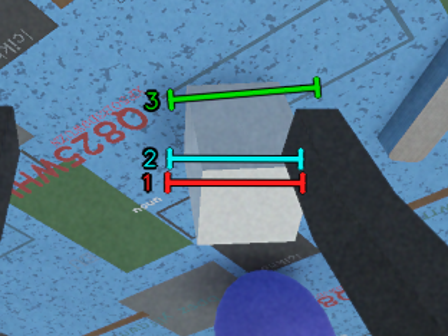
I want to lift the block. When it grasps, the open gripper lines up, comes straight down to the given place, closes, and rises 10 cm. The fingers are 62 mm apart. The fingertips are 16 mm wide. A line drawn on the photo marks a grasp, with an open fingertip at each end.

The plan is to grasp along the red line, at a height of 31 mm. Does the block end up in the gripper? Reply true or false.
true
